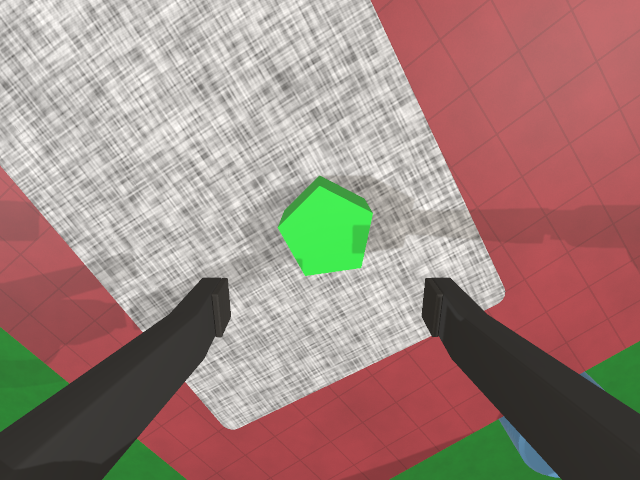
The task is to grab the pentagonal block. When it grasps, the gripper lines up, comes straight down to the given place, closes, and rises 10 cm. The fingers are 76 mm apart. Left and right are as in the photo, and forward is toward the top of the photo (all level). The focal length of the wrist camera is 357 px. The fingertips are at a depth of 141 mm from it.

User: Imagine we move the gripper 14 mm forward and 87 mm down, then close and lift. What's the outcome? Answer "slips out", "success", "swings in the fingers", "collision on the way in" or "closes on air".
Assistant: success
